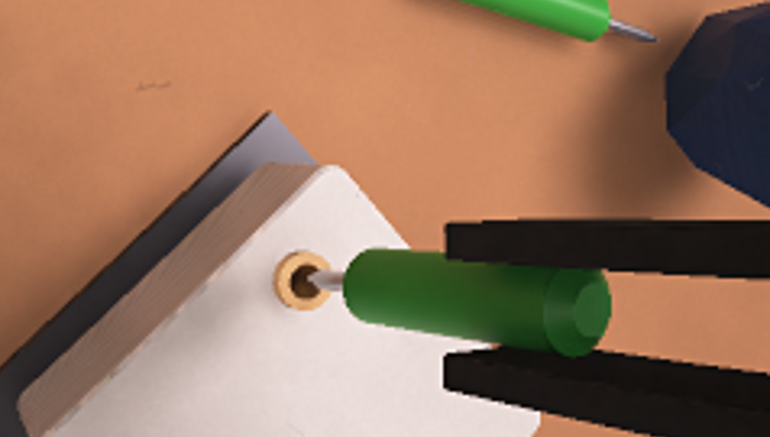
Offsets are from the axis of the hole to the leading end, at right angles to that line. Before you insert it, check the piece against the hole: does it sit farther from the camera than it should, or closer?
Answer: Closer

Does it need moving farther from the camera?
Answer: Yes.

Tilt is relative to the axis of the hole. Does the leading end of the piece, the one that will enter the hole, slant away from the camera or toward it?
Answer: toward

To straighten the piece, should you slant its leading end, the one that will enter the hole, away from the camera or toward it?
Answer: away

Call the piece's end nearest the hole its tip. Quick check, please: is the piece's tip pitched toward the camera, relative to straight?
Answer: Yes

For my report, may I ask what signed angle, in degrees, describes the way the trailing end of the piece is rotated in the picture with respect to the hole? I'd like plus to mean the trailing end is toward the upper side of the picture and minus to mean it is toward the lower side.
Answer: +6°

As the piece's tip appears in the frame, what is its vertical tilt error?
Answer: Tip tilted down
